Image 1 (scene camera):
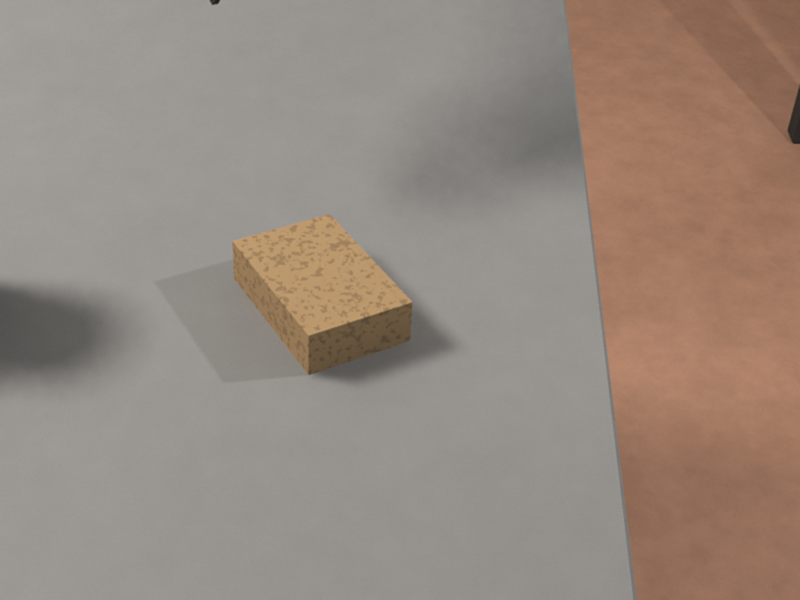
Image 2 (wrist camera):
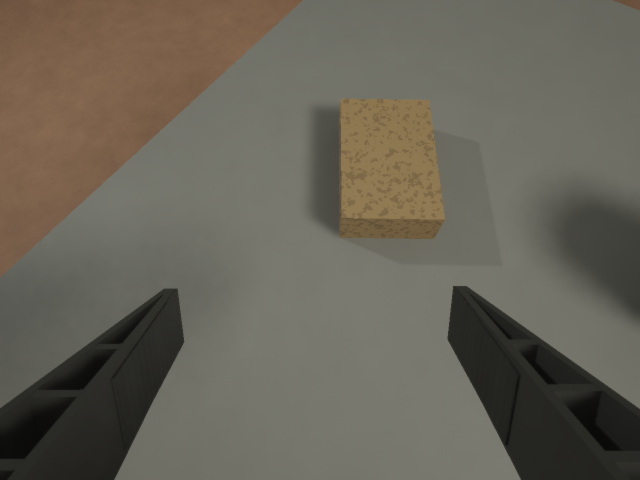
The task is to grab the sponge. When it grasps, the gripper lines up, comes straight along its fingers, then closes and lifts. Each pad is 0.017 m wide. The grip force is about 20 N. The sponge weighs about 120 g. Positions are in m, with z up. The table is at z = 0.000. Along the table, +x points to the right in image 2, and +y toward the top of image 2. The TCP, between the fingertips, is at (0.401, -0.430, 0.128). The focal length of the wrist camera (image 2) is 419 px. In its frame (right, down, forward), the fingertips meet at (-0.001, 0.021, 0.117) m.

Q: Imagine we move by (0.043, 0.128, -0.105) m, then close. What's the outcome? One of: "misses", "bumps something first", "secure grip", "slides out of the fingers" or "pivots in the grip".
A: secure grip

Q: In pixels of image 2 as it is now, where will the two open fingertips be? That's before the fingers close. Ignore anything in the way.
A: (325, 164) and (442, 164)

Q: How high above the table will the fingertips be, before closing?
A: 0.023 m

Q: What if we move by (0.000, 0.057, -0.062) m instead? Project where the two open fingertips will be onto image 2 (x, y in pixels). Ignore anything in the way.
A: (237, 233) and (396, 232)

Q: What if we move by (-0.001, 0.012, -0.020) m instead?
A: (201, 297) and (426, 295)
